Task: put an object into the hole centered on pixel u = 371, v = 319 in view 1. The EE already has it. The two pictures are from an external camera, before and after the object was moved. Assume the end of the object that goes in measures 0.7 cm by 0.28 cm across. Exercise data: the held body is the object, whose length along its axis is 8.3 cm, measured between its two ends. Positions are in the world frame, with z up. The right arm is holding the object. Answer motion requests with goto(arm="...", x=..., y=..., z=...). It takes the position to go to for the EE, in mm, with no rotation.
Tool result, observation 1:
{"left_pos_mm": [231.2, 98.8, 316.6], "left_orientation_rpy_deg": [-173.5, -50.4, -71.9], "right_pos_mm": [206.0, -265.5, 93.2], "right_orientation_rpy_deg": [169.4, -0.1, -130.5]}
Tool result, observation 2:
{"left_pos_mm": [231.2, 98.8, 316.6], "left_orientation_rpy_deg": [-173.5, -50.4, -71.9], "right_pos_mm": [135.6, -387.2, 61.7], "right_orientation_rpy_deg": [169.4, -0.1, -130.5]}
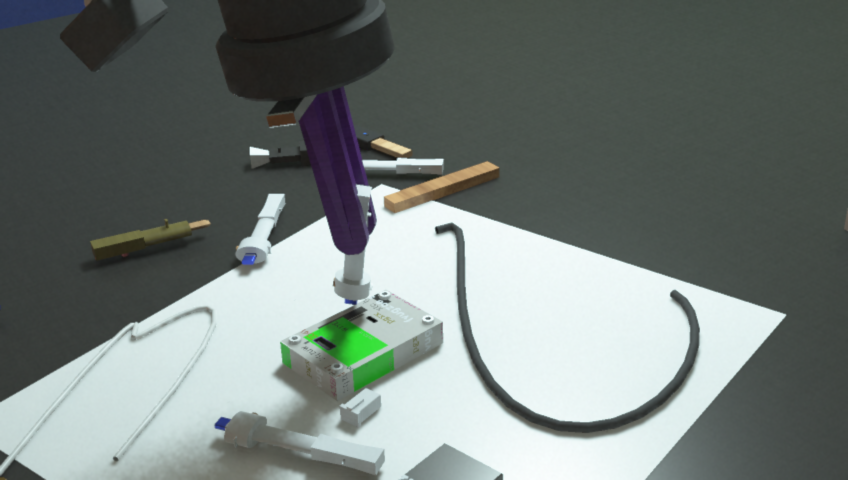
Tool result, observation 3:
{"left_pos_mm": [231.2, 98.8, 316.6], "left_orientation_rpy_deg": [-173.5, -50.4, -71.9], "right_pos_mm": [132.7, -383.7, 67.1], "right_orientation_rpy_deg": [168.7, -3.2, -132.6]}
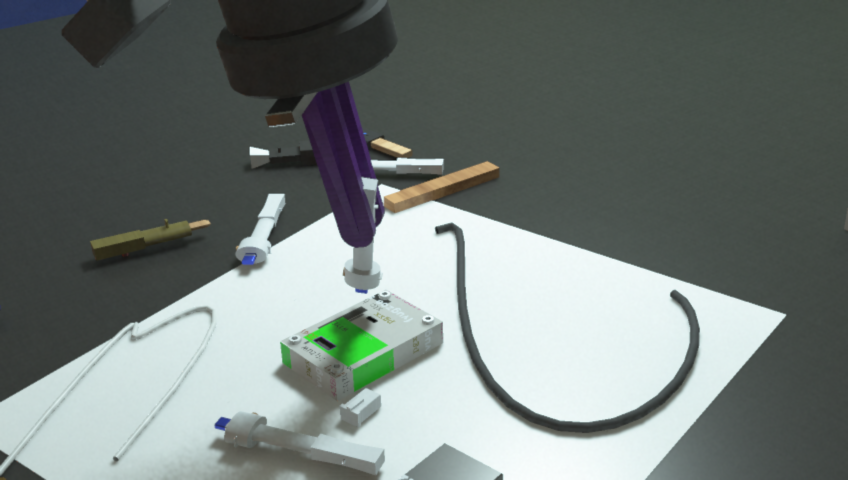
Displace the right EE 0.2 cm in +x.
goto(arm="right", x=134.7, y=-383.7, z=67.1)
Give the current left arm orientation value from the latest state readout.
[-173.5, -50.4, -71.9]
